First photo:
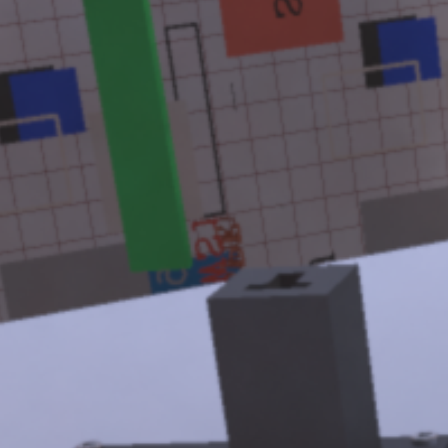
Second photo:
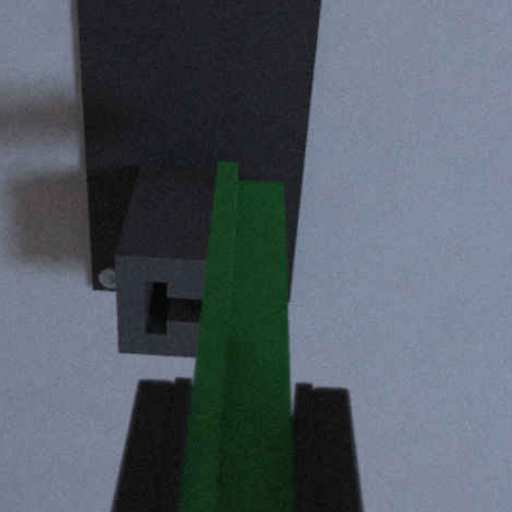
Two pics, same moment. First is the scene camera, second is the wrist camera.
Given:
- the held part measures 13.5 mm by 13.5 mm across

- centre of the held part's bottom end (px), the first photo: [168, 263]
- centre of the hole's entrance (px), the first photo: [283, 280]
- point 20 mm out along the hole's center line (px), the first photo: [271, 189]
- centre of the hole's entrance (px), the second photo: [176, 309]
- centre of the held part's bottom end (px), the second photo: [250, 193]
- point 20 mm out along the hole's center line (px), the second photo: [167, 364]
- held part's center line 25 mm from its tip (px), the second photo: [247, 255]
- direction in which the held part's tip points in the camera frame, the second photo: [0.02, -0.57, 0.82]
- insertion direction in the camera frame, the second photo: [0.03, -0.58, 0.82]
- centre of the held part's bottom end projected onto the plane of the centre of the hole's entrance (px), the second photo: [250, 189]
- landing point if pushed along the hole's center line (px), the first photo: [169, 269]
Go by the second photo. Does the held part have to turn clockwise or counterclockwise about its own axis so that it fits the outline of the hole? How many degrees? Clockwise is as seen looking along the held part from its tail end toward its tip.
1° clockwise
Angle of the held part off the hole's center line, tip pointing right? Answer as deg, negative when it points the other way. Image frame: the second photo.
0
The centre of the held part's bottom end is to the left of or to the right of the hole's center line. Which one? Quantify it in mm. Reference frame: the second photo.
13 mm right
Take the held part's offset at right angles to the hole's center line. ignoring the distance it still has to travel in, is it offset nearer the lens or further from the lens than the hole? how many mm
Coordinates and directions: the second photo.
nearer the lens, 32 mm
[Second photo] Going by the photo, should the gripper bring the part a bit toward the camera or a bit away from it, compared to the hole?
A bit away from the camera, 32 mm.
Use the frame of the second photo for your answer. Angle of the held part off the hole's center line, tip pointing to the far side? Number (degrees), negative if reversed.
+1
